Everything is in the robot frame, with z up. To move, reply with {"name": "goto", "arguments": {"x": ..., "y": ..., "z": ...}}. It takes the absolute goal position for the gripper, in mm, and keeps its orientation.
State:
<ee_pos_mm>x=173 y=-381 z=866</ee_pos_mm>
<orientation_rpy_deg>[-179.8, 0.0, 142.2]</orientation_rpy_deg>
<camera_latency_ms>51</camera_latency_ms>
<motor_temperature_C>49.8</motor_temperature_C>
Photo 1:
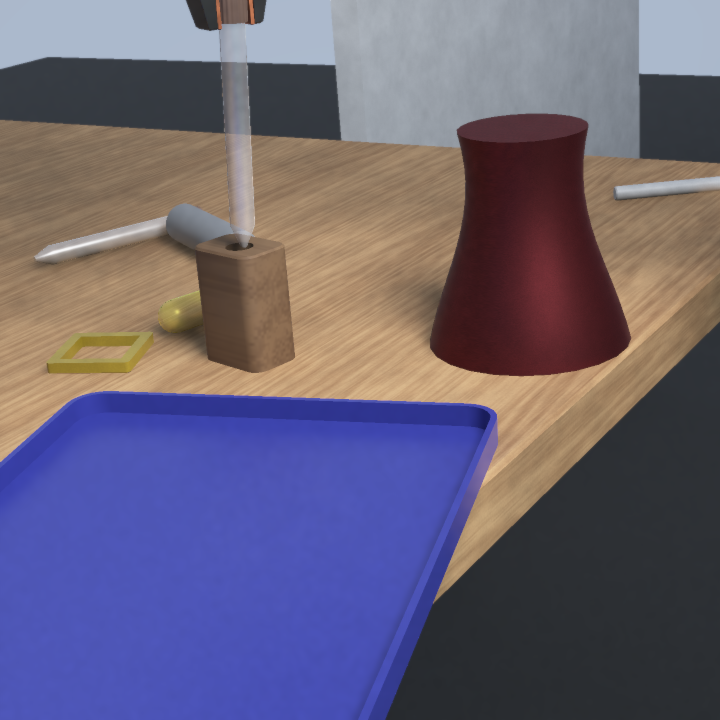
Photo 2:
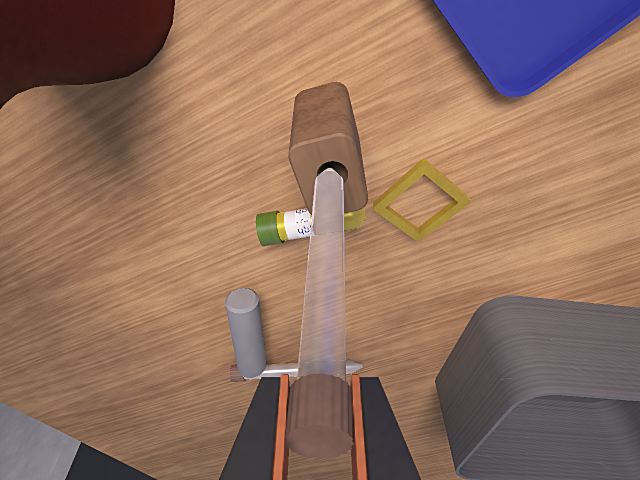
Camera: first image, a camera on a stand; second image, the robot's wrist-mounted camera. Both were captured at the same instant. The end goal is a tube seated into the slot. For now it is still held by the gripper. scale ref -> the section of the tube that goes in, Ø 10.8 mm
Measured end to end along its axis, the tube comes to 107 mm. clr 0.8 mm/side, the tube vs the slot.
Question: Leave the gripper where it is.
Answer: {"name": "goto", "arguments": {"x": 173, "y": -381, "z": 866}}
